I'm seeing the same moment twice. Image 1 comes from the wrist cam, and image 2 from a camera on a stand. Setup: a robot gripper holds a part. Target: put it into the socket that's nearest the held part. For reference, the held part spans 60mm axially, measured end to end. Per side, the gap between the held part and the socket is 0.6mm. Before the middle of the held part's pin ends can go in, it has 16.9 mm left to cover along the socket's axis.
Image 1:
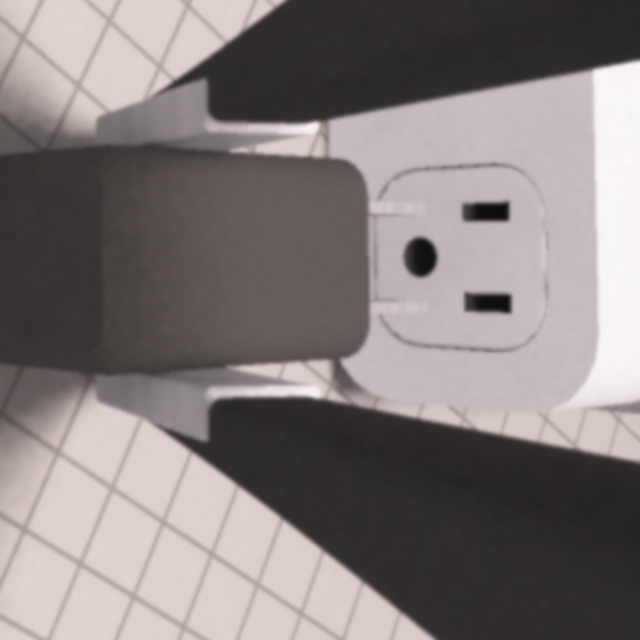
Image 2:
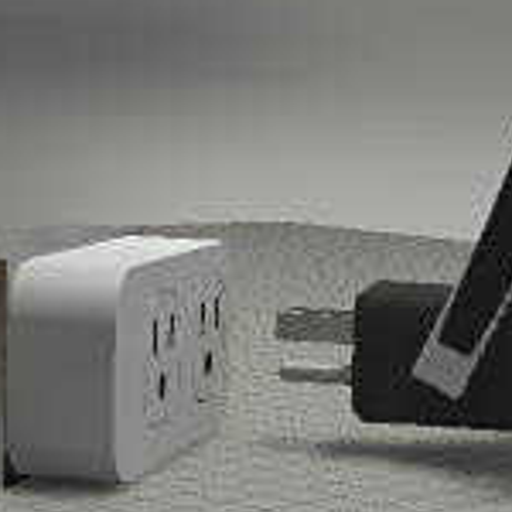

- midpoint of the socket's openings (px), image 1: (455, 257)
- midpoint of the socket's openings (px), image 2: (209, 338)
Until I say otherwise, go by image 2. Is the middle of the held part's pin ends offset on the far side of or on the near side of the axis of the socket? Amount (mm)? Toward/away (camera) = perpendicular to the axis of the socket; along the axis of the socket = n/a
far side, 0.1 mm
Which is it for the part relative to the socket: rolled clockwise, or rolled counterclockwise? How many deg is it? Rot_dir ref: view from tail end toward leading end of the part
0 degrees
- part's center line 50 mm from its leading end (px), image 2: (497, 358)
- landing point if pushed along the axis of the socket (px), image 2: (209, 340)
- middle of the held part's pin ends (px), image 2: (281, 345)
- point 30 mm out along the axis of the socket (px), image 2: (337, 346)
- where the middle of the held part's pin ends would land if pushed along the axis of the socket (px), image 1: (451, 257)
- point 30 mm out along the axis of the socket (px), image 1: (314, 256)
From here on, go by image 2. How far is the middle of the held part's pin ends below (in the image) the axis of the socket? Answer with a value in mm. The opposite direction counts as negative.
0.5
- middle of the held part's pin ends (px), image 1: (375, 257)
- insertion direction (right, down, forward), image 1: [0.81, 0.04, 0.59]
